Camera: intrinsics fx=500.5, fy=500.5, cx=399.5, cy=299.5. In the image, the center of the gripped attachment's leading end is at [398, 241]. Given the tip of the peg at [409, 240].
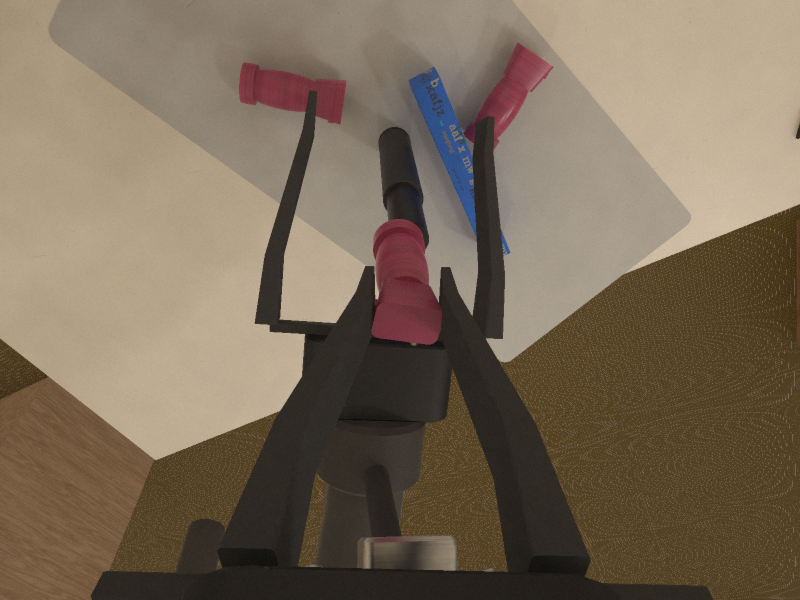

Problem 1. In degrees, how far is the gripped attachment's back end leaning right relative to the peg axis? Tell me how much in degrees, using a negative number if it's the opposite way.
0
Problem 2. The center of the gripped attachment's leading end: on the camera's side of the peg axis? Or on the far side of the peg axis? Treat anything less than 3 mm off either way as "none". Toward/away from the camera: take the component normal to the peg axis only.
none
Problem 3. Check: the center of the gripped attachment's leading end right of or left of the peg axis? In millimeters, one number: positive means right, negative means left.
-5.8
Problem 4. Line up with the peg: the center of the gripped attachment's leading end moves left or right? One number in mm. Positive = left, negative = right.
-5.8
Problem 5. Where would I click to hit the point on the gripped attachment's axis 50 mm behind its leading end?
[404, 298]
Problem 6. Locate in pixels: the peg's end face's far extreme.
[411, 256]
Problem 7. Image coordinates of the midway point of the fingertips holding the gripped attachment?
[407, 288]
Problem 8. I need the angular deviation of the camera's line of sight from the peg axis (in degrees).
29°
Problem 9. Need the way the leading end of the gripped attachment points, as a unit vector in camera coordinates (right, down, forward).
[-0.06, -0.58, 0.81]
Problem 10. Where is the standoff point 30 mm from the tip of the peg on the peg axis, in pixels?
[414, 271]
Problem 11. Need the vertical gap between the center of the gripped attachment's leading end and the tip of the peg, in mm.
0.2 mm
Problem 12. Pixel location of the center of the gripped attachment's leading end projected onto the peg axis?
[409, 240]
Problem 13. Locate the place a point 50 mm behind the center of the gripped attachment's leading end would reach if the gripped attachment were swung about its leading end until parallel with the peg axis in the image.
[404, 298]
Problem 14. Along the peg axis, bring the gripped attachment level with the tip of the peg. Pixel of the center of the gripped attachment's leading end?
[398, 241]
